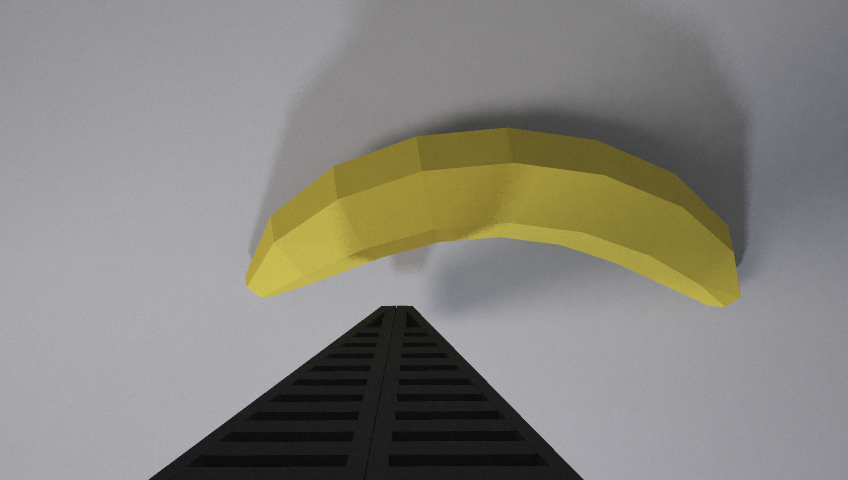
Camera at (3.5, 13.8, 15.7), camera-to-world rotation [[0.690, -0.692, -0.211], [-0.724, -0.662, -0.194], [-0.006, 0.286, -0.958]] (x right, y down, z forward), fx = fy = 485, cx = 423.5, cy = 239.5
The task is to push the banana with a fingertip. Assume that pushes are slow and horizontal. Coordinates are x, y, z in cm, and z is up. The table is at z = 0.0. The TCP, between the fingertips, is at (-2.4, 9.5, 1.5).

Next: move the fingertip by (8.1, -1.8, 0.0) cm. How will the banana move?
It slides, and turns counterclockwise by about 20° (seen from above).

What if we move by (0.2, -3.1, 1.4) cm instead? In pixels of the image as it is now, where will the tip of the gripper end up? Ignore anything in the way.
(474, 410)
